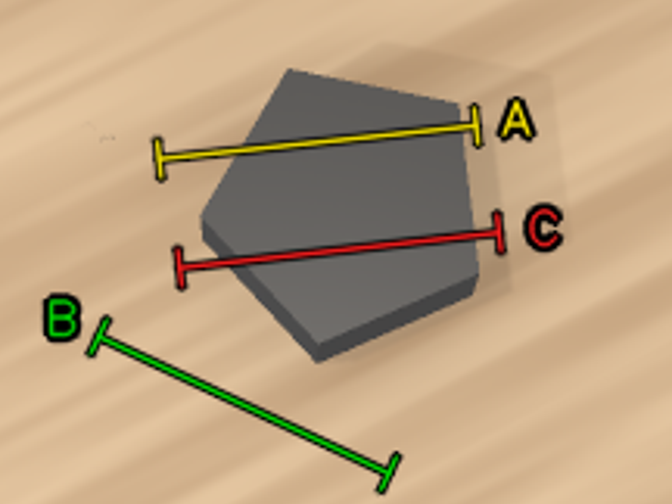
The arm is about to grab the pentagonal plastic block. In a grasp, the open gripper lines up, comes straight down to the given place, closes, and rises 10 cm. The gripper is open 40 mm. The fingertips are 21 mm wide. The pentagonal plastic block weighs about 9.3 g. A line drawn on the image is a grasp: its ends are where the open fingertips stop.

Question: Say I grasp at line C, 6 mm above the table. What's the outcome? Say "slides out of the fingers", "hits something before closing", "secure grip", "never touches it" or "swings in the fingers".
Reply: secure grip
